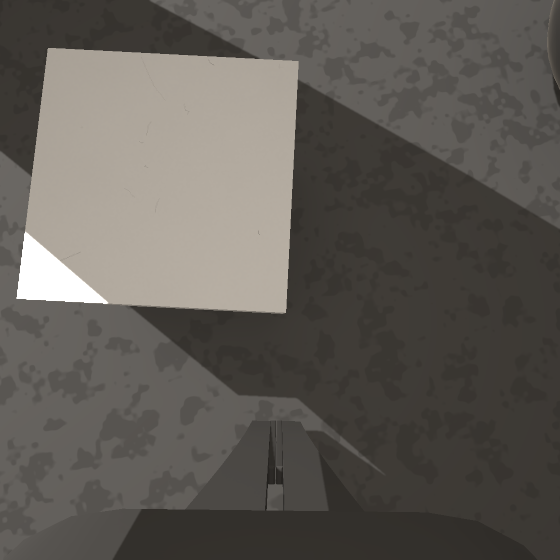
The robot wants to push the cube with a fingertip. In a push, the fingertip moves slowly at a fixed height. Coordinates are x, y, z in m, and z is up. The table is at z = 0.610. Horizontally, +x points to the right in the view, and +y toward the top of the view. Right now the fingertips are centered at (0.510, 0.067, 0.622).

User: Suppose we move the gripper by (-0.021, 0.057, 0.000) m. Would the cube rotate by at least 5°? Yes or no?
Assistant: No
